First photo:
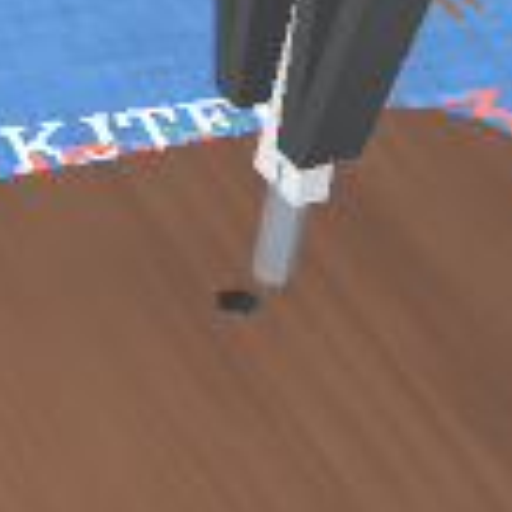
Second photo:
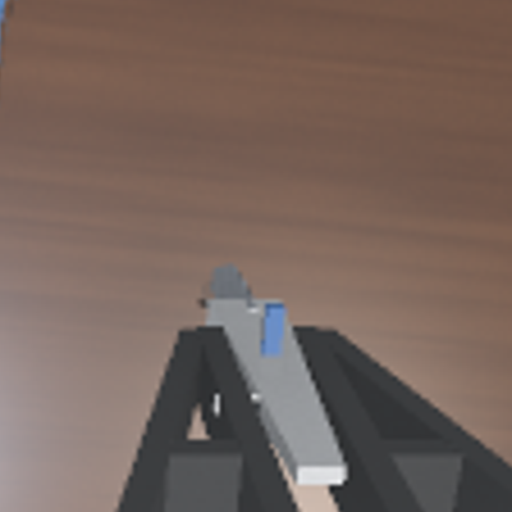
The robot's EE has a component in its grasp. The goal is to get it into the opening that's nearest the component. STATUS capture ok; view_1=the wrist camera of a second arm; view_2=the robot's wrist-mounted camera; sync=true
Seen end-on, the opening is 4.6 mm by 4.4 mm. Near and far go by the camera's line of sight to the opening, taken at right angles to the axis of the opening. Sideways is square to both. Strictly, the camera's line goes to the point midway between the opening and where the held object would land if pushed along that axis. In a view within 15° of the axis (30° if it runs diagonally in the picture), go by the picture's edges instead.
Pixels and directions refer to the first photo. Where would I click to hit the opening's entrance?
(237, 301)
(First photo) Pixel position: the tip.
(271, 275)
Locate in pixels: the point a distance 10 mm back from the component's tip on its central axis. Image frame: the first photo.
(288, 188)
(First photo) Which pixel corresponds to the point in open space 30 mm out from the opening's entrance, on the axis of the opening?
(281, 31)
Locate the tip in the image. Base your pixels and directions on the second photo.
(226, 278)
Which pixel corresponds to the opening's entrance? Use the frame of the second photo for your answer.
(217, 295)
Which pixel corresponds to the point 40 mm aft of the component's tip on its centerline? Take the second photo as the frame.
(302, 437)
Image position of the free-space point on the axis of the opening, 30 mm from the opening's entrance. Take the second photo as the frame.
(265, 415)
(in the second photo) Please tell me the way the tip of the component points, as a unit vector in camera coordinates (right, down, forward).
[0.00, -0.42, 0.91]
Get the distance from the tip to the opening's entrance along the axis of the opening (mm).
2 mm
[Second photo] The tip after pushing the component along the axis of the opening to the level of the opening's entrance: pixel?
(222, 270)
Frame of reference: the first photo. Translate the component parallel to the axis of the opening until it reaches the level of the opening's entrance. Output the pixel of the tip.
(267, 295)
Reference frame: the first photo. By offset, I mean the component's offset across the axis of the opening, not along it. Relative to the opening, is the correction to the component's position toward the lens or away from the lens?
Toward the lens
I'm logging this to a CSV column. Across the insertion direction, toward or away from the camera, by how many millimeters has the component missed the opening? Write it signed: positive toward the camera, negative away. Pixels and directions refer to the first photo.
-2
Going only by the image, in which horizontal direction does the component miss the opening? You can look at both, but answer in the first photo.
Rightward
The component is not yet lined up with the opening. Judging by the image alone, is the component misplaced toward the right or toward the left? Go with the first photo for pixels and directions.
Toward the right
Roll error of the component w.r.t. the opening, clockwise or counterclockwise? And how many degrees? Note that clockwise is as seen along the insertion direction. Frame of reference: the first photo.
Unclear from this view: somewhere between 13° clockwise and 21° counterclockwise. I'd look again from closer, or from another side.
